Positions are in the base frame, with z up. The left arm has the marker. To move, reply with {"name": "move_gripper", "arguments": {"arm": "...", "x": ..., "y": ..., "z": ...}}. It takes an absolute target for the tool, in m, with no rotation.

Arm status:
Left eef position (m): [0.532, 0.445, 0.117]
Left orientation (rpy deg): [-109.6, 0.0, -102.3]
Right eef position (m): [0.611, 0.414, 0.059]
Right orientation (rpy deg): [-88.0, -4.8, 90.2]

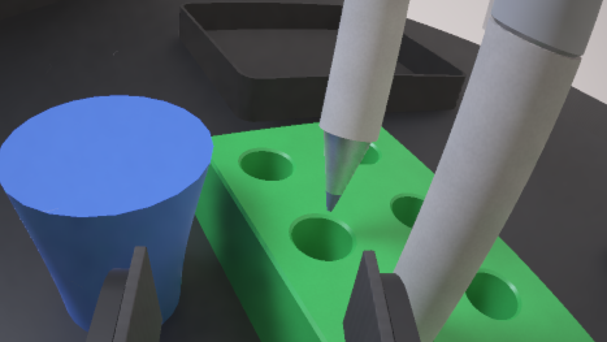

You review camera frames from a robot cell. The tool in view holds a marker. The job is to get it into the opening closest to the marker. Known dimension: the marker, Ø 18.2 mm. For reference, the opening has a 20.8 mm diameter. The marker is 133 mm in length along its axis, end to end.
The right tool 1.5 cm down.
{"name": "move_gripper", "arguments": {"arm": "right", "x": 0.611, "y": 0.414, "z": 0.044}}
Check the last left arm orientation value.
[-109.6, 0.0, -102.3]
